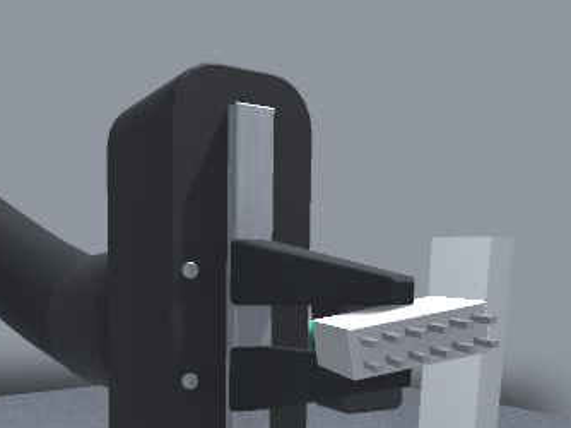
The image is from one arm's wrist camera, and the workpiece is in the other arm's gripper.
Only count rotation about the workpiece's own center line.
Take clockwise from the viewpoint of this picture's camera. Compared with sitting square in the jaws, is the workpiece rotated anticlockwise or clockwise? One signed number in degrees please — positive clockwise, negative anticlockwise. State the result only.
-11.2
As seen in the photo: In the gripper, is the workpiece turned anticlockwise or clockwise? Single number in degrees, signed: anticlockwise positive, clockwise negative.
11.2
